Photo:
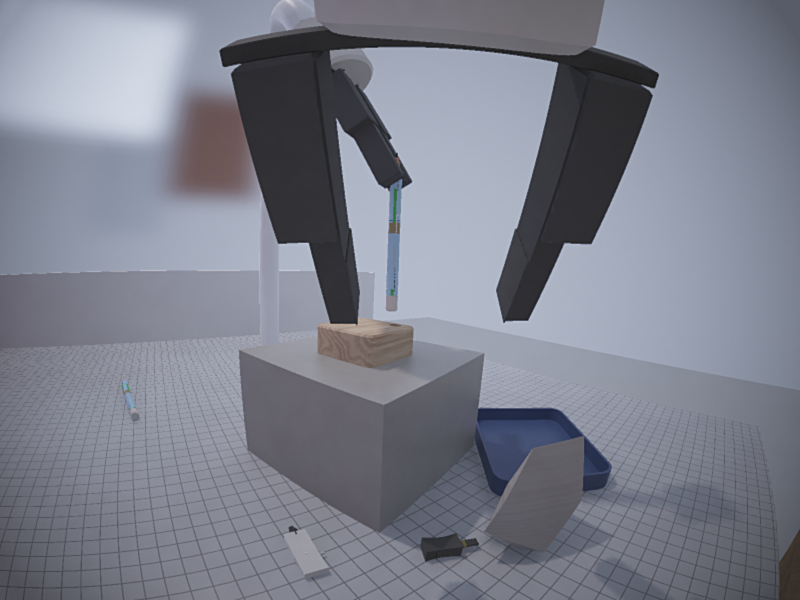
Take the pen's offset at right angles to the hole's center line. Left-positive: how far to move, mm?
-3.5 mm

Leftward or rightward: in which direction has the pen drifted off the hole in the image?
Leftward
